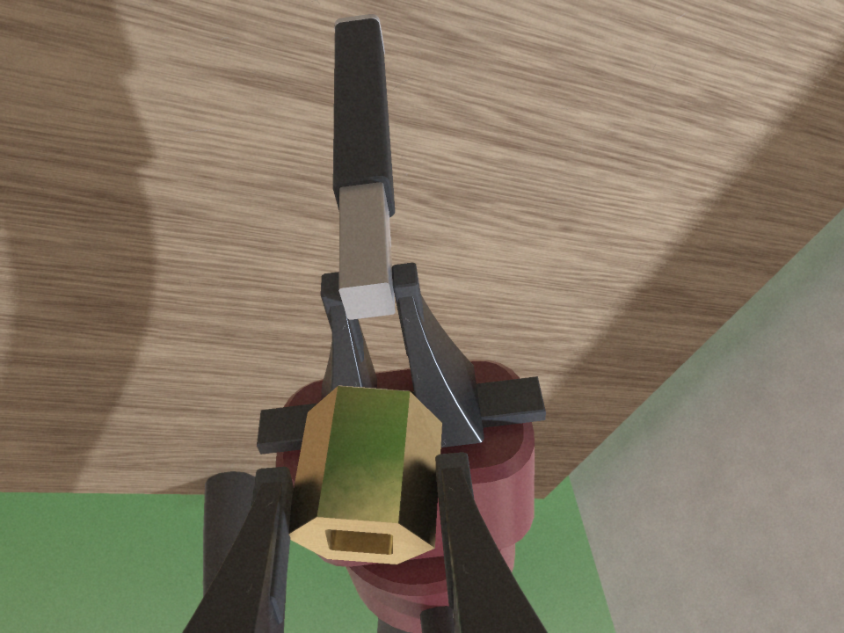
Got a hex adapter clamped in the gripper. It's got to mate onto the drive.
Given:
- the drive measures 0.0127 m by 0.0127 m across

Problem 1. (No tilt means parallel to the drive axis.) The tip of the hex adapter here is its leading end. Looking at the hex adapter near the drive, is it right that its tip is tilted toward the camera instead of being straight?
Yes
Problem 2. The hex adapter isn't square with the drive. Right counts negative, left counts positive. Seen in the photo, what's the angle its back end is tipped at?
8°
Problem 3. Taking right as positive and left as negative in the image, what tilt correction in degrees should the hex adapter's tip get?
-8°
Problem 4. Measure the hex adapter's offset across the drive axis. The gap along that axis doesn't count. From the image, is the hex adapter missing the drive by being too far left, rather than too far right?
No
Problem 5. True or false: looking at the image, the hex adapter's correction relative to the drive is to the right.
False
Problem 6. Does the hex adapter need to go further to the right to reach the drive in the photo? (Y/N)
N
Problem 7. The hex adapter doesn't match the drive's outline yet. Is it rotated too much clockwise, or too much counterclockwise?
It's rotated too much clockwise.
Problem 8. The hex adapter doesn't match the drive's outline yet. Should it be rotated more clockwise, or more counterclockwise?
It should be rotated more counterclockwise.
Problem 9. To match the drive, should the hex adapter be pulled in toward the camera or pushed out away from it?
Pushed out
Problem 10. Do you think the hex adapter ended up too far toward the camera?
Yes
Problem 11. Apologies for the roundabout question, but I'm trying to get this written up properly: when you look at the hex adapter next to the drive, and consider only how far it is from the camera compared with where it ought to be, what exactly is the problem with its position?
It's too close to the camera
